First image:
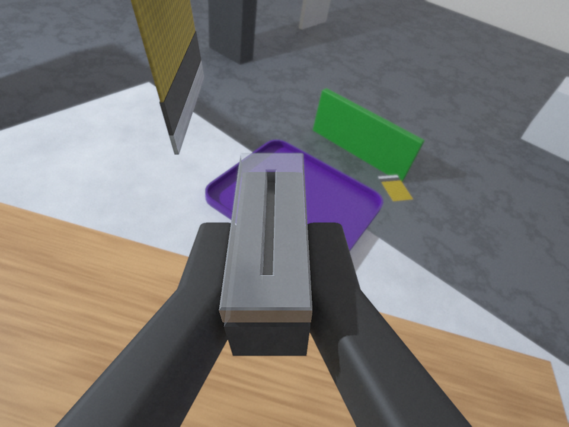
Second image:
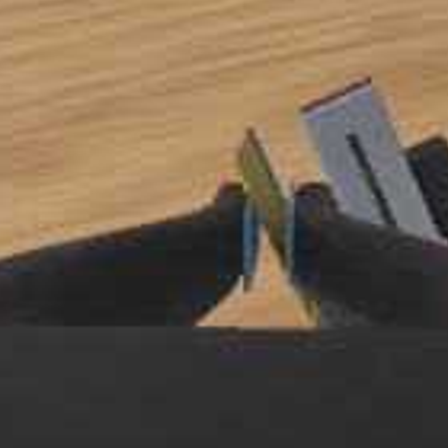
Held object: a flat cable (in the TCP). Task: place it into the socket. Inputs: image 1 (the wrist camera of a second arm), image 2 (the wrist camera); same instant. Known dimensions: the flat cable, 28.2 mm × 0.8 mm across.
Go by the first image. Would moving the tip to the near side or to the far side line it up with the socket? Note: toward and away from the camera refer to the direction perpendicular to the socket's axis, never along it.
Near side
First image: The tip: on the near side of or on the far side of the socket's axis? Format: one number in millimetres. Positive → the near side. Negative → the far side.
-15.1
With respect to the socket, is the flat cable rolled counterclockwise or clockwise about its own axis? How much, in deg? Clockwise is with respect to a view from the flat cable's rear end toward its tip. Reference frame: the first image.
0°
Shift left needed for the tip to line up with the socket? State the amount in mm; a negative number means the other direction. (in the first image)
-12.8
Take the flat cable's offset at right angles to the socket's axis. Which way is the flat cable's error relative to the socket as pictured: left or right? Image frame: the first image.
Left
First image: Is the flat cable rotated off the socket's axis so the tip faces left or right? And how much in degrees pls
0°
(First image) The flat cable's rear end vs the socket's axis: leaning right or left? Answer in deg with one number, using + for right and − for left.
0
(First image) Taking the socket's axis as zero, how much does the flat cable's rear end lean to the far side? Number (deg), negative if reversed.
0
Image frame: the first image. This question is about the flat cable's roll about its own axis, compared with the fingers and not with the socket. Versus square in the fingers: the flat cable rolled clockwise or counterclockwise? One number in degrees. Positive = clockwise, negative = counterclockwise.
-25
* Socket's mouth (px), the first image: (269, 215)
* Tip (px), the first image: (191, 110)
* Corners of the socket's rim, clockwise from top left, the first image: (266, 170), (275, 170), (272, 274), (261, 274)
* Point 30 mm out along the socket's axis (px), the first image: (262, 81)
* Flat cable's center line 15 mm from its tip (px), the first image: (173, 31)
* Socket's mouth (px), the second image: (381, 202)
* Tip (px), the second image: (282, 194)
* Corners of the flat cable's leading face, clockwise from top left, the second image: (249, 127), (253, 125), (315, 259), (311, 261)
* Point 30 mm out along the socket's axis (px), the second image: (390, 234)
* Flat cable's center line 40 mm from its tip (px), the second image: (275, 241)
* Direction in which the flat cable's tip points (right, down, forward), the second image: [0.00, -0.20, 0.98]
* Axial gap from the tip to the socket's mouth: 17.7 mm
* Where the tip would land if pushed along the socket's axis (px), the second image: (285, 178)
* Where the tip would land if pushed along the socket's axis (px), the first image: (206, 176)
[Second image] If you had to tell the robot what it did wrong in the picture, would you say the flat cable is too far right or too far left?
I'd say it's too far left.
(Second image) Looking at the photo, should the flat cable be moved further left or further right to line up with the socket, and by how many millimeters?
Further right, 19.1 mm
